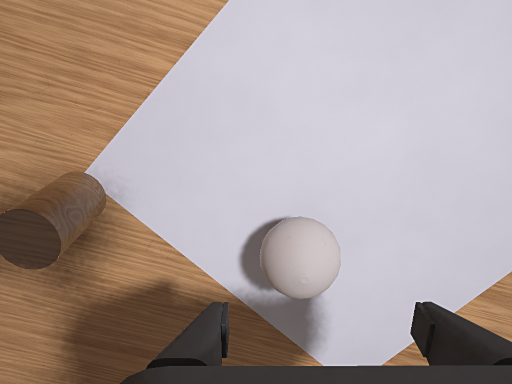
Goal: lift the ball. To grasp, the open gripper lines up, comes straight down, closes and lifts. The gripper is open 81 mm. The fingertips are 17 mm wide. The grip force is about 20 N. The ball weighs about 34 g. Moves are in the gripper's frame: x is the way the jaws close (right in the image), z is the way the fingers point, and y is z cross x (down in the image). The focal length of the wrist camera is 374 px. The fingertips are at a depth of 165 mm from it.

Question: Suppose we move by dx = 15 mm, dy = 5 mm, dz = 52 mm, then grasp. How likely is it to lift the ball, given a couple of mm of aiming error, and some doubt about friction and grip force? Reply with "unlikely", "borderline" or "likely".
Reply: borderline
